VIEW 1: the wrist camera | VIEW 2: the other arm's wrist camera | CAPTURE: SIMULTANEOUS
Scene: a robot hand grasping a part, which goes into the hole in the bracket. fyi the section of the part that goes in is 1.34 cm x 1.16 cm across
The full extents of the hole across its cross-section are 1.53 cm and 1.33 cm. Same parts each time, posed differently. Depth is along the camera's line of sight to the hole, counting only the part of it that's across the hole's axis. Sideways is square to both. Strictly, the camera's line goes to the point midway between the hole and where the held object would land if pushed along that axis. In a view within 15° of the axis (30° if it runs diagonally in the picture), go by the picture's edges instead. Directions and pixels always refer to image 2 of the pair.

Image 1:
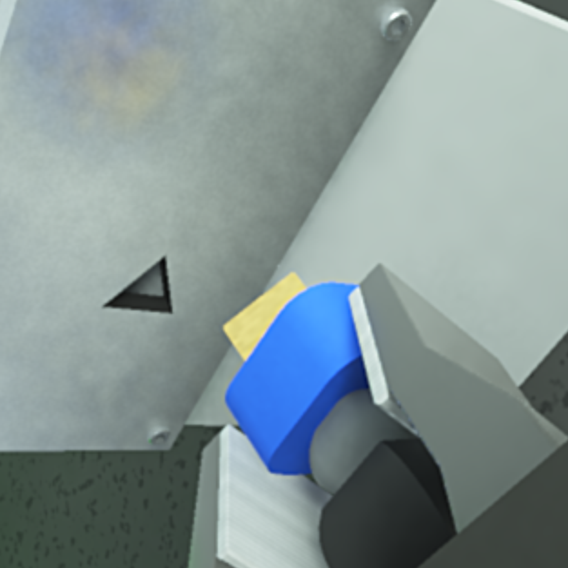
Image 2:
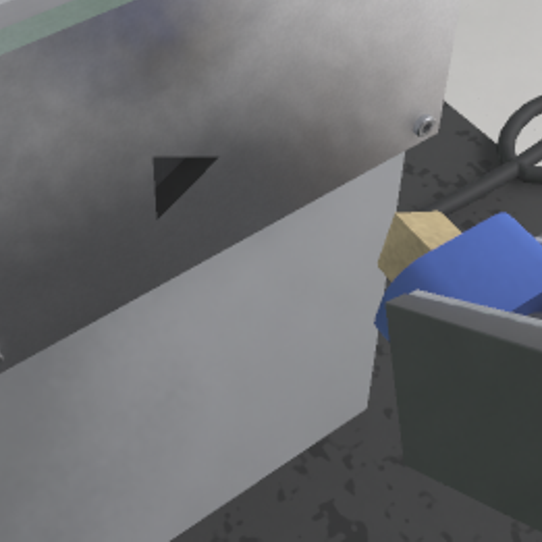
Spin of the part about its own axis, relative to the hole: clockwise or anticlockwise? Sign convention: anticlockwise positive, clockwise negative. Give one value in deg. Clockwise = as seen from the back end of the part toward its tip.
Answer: -3.2
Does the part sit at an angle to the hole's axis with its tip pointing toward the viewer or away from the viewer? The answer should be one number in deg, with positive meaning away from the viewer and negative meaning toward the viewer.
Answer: -5.2

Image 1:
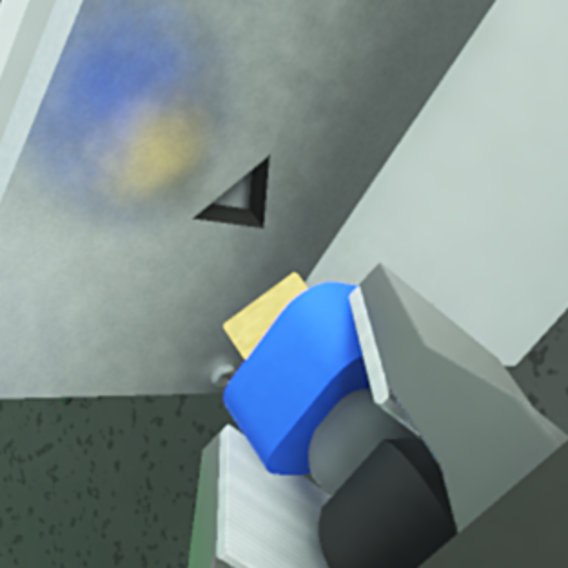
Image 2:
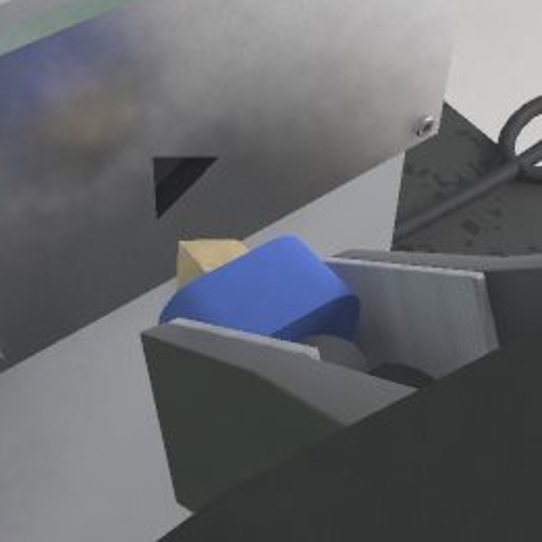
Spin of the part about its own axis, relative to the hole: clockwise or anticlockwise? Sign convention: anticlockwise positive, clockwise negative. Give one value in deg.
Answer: -3.6
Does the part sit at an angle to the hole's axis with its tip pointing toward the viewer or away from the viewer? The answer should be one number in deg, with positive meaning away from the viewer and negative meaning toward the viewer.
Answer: 0.0

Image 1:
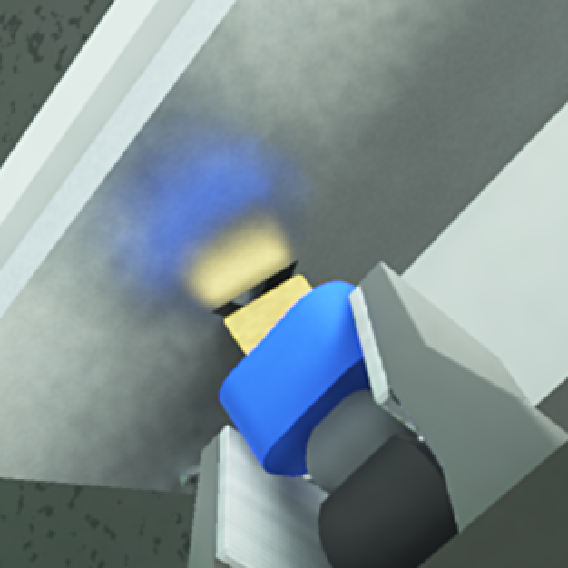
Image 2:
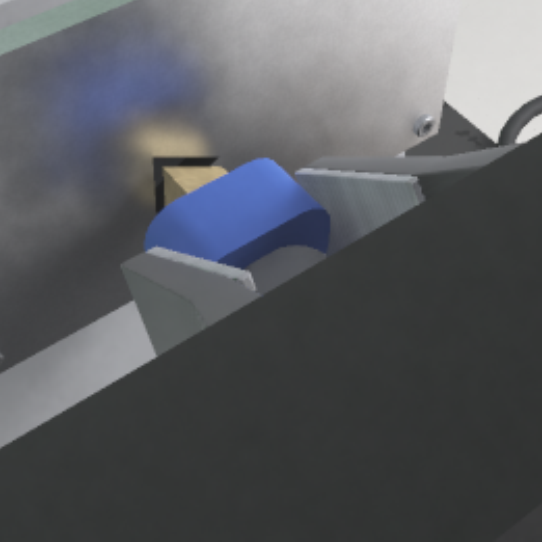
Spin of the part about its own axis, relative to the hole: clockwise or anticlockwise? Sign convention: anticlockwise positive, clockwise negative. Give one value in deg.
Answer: 0.0
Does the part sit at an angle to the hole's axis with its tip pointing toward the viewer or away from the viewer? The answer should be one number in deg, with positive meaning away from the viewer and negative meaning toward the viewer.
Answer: 0.0

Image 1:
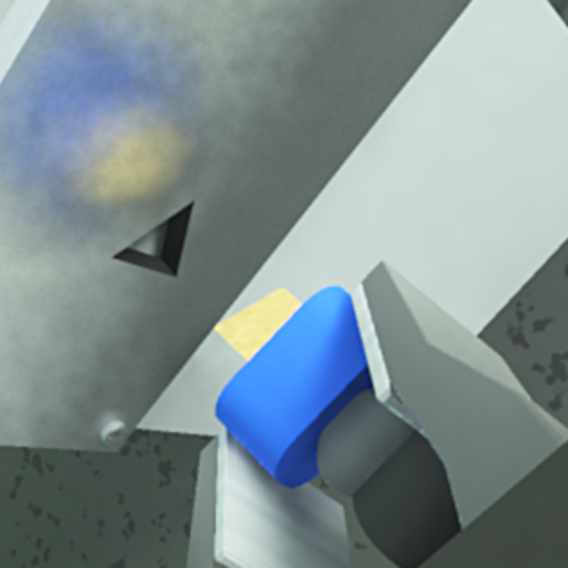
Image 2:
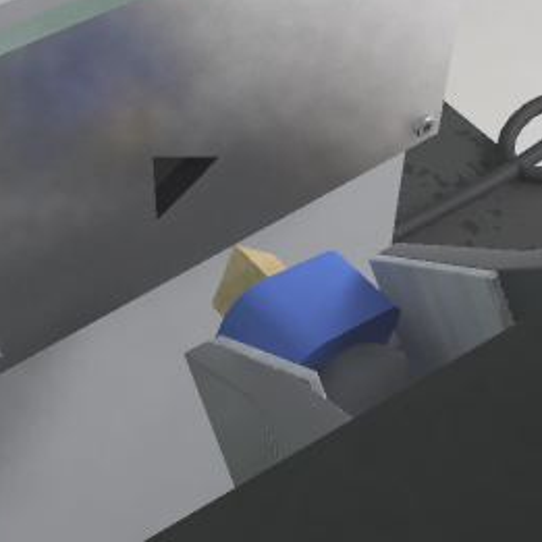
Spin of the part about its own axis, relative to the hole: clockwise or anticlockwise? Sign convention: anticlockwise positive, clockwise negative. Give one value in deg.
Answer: -18.2
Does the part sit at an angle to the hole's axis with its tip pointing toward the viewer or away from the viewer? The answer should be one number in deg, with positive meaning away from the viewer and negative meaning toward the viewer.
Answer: -6.2

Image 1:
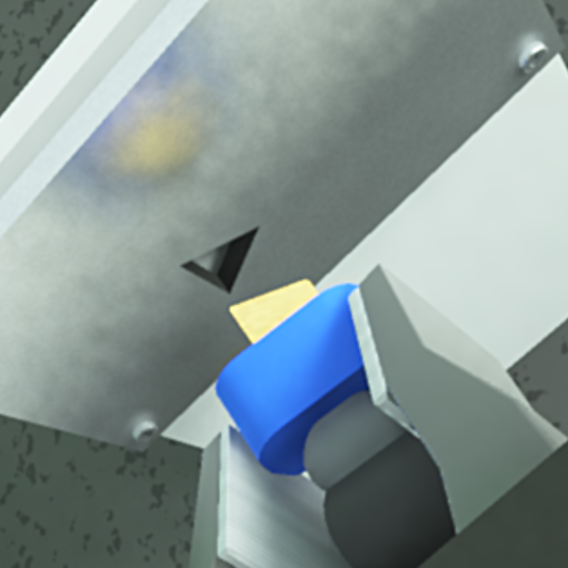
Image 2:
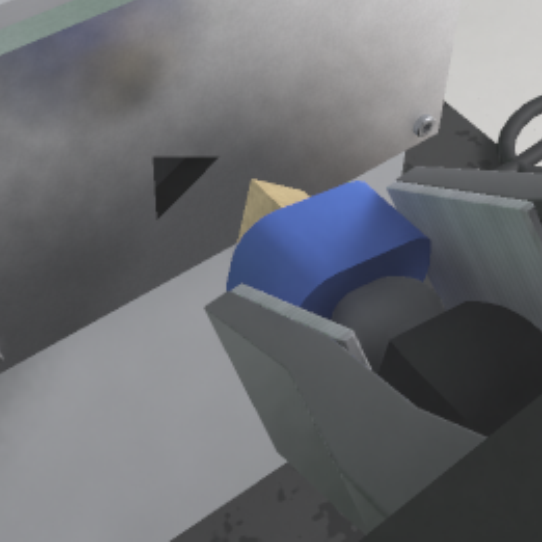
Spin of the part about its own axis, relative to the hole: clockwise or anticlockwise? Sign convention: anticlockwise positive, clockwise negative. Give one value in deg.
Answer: -10.9
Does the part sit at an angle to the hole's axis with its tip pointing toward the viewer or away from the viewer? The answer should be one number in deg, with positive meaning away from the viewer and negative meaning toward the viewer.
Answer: 0.0

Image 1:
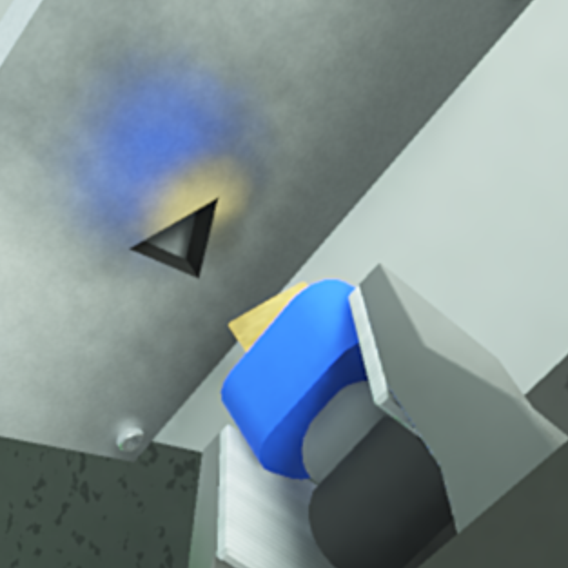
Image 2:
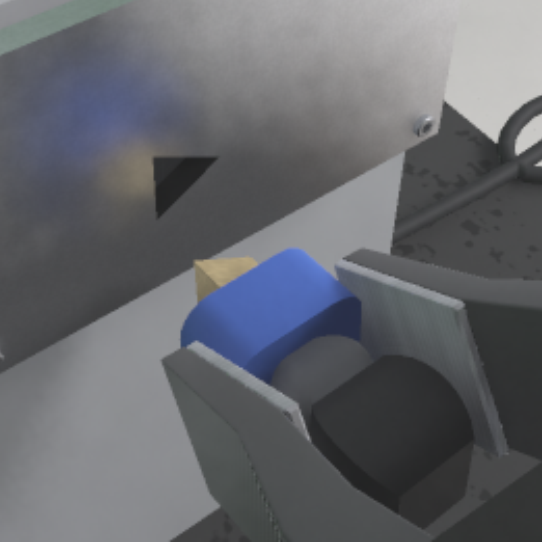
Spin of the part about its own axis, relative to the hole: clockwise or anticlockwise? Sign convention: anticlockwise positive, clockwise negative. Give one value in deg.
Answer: -0.4
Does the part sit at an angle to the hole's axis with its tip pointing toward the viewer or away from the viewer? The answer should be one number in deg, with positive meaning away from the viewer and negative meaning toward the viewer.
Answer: 3.0
